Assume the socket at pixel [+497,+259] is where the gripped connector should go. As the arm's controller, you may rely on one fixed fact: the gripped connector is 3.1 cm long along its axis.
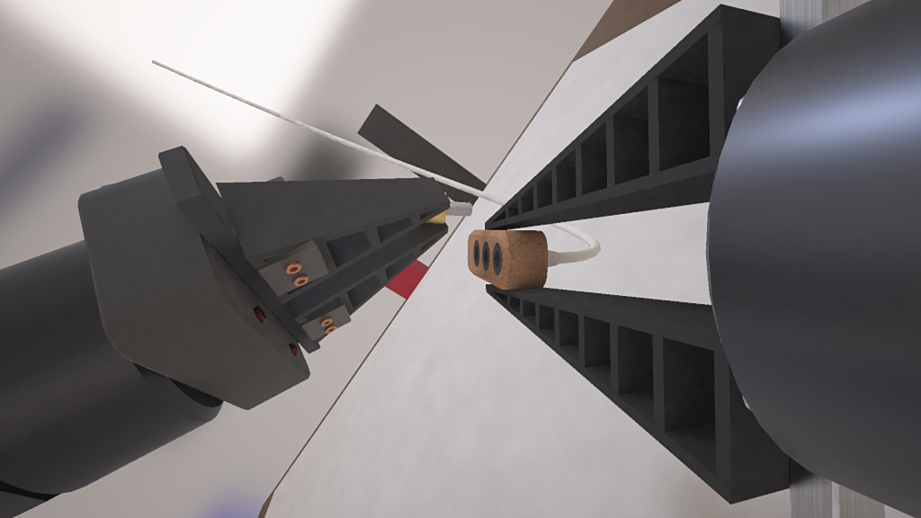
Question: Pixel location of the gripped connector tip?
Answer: (471, 209)
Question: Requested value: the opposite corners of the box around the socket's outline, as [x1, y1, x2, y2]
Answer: [494, 250, 499, 267]
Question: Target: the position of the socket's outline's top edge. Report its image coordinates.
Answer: (497, 250)
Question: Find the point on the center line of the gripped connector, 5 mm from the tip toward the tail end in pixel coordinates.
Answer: (459, 209)
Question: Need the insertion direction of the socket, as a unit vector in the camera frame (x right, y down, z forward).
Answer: [0.98, -0.01, 0.20]
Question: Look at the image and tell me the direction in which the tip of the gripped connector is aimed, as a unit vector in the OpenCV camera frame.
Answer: [0.98, 0.04, 0.18]
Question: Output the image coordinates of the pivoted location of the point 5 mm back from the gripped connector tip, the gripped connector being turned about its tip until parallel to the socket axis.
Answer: (459, 209)
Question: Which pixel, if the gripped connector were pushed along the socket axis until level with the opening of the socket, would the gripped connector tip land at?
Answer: (480, 209)
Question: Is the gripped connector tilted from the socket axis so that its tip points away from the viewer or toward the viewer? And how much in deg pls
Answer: Toward, 1°
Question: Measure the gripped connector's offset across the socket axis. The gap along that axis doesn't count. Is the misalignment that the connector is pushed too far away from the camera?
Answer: Yes
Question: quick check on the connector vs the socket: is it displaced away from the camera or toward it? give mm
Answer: away from the camera, 25.0 mm
